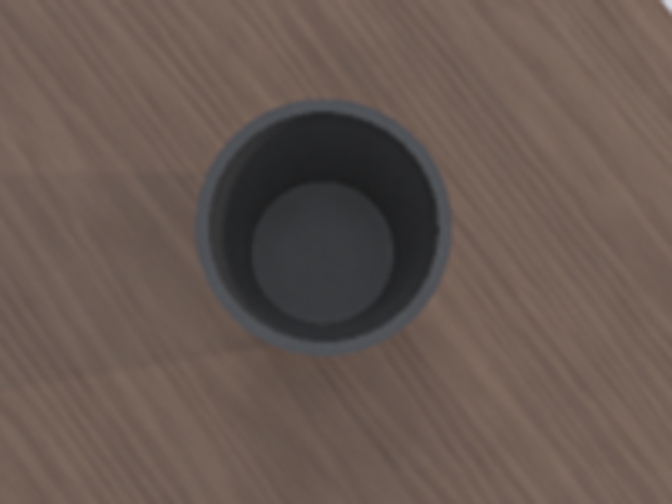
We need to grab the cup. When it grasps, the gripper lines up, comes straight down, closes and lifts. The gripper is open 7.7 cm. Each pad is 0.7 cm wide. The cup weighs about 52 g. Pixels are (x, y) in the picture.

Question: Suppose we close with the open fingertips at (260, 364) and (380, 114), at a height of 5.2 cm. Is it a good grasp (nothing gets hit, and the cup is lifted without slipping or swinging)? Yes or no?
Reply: Yes
